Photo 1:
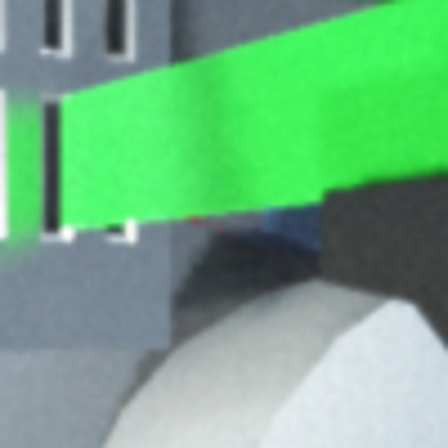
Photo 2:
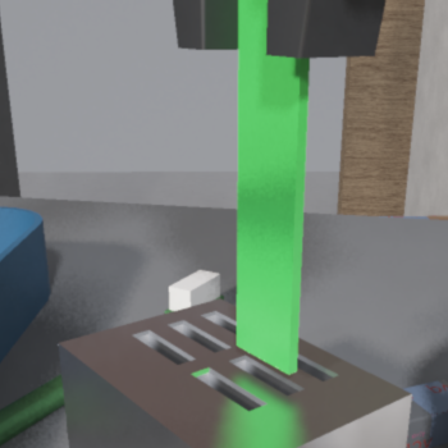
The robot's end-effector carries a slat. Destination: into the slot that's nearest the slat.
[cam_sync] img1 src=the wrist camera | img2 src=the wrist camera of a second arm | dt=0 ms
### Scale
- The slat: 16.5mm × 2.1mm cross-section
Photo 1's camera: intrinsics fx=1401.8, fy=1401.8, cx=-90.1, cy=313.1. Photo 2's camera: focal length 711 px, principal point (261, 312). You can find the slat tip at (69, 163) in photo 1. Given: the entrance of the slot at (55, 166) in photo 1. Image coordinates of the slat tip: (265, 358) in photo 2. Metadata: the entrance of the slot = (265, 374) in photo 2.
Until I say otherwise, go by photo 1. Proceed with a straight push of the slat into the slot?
Yes. It's lined up and straight, so push it straight in.
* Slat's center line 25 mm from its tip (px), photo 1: (181, 141)
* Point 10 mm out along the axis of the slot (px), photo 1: (94, 158)
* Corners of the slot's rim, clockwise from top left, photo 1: (44, 97), (66, 99), (66, 234), (44, 234)
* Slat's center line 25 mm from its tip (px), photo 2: (268, 240)
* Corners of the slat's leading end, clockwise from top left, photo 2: (236, 346), (244, 343), (296, 372), (288, 375)
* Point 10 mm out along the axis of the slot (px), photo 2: (266, 330)
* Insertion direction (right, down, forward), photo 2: [-0.02, 0.92, 0.39]
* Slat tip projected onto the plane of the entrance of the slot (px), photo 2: (265, 374)
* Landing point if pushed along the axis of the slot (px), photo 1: (55, 166)
